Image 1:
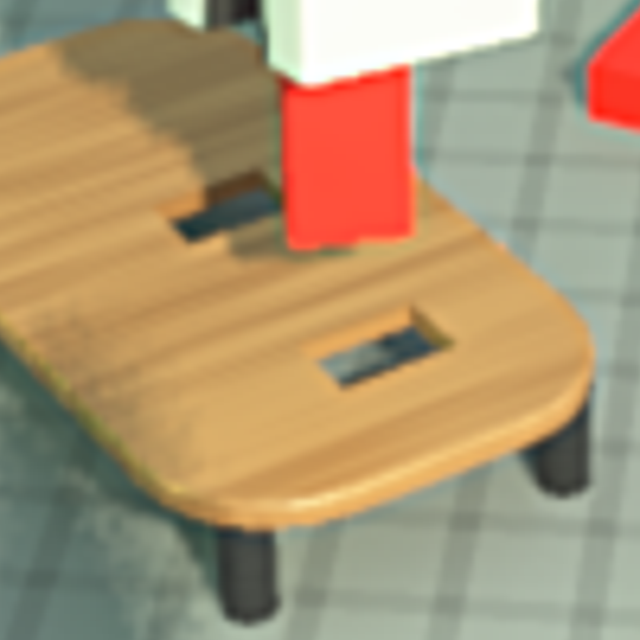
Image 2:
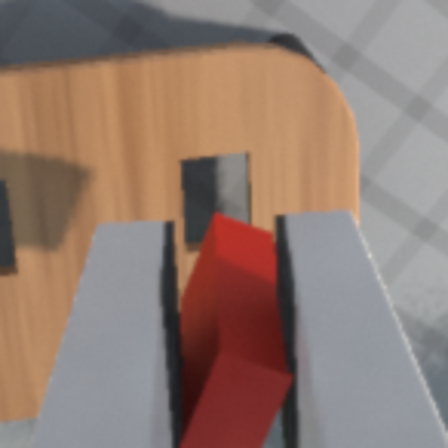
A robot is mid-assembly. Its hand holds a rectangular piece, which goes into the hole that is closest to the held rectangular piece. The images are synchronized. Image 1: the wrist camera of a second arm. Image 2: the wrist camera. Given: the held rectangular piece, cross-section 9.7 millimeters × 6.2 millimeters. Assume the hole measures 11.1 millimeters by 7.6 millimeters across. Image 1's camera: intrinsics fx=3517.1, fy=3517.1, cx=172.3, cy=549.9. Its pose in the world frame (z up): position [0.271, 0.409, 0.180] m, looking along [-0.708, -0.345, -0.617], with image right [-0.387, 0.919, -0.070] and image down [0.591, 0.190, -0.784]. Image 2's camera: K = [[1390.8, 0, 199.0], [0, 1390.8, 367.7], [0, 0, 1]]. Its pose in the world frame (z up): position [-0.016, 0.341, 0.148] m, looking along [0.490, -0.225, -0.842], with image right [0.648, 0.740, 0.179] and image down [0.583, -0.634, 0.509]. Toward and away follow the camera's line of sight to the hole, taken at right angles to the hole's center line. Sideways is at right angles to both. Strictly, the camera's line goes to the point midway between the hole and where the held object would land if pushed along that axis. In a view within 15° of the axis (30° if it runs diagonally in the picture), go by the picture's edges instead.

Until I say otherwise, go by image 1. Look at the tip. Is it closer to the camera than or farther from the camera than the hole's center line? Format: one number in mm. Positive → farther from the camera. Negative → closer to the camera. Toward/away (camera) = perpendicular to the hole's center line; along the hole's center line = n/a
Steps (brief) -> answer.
Image 1: tip at (347, 228), hole at (377, 345)
Image 2: tip at (226, 265), hole at (217, 203)
Let g be the gap along the axis, d the offset away from image 1's camera, and s the offset to the right in image 1
s ≈ -2.0 mm
In image 1 it looks 9.6 mm out along the axis: 0.82 g + 0.57 d = 9.6
In image 2 it looks 6.1 mm out along the axis: 0.45 g - 0.68 d - 0.57 s = 6.1
Solving: g = 11.5 mm, d = 0.3 mm
Answer: 0.3
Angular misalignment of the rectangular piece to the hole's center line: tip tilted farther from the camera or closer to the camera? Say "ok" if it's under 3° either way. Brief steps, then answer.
If it were straight, the rectangular piece would be seen about 57° from end-on
It's seen about 69° from end-on
Its rear end leans 69 - 57 = 12° farther from the camera, so its tip points closer to the camera
Answer: closer
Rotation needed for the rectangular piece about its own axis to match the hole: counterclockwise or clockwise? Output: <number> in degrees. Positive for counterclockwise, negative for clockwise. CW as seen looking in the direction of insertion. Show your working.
Across its tip, its midline runs from (288, 232) to (407, 223)
Matched to the hole, that would run from (295, 241) to (399, 215)
So it's rolled about 23° clockwise
Answer: 23
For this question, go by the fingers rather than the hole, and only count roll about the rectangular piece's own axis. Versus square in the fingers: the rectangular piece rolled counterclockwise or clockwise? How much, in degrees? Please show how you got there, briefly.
Across its tip, its midline runs from (288, 232) to (407, 223)
Square in the fingers, that would run from (295, 241) to (399, 215)
So it's rolled about 23° clockwise
Answer: clockwise, 23°
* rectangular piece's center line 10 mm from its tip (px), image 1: (344, 111)
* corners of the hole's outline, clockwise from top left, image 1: (297, 345), (410, 303), (458, 345), (343, 389)
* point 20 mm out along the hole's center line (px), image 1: (369, 139)
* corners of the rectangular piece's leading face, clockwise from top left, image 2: (214, 212), (272, 232), (237, 316), (181, 297)
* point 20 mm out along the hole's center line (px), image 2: (256, 288)
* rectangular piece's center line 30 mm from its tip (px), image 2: (233, 395)
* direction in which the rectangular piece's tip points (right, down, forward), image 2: [0.00, -0.42, 0.91]
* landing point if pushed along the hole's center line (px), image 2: (205, 217)
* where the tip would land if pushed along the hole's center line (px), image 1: (353, 344)
